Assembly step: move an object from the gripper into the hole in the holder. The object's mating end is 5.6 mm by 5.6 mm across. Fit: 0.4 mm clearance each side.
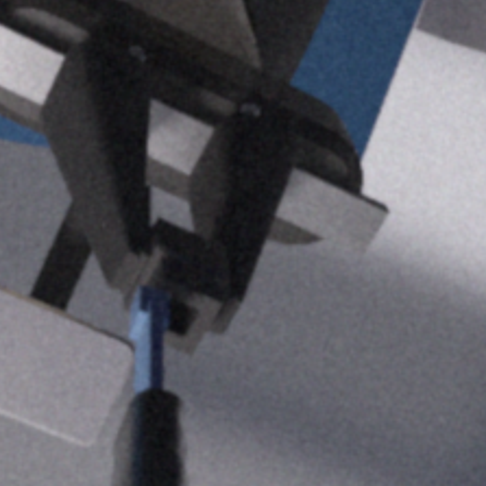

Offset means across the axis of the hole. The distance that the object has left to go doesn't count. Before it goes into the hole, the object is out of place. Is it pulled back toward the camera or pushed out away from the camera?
Pulled back

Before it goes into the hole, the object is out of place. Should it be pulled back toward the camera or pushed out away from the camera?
Pushed out

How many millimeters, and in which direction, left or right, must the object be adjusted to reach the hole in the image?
5 mm, right

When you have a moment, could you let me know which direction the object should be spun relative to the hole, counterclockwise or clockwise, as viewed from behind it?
Clockwise

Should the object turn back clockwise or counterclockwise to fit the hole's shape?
clockwise
